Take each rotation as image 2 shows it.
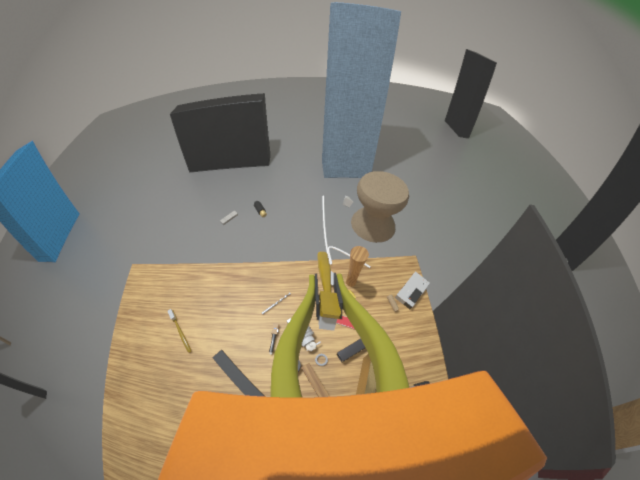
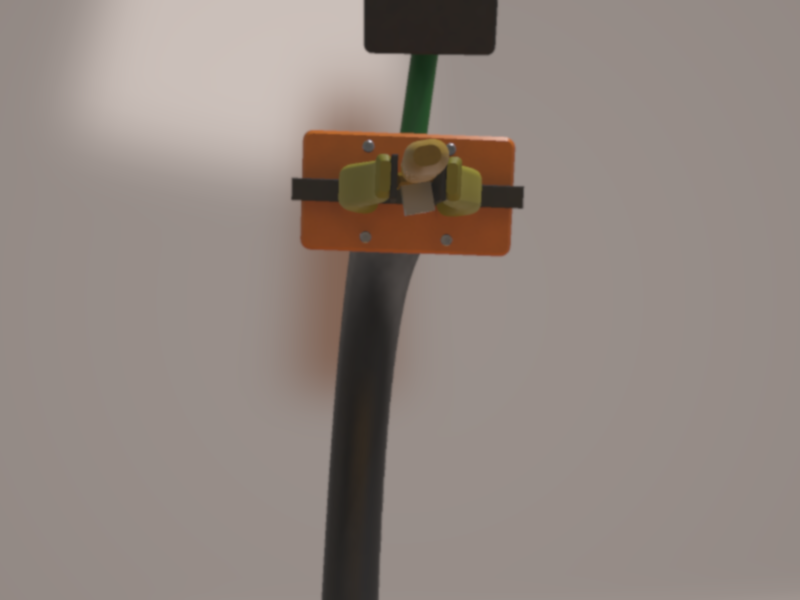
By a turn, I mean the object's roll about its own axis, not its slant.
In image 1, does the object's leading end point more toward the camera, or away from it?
Away
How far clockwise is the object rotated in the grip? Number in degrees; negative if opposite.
-12.0
